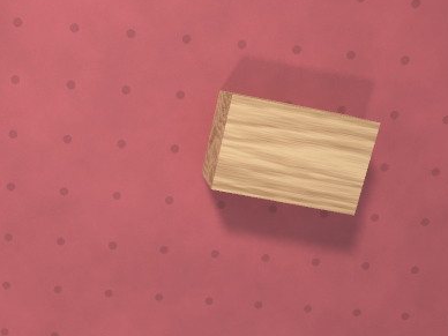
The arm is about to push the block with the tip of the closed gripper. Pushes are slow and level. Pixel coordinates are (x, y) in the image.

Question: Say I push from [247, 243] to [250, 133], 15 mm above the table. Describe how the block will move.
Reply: It slides, and turns clockwise by about 35° (seen from above).
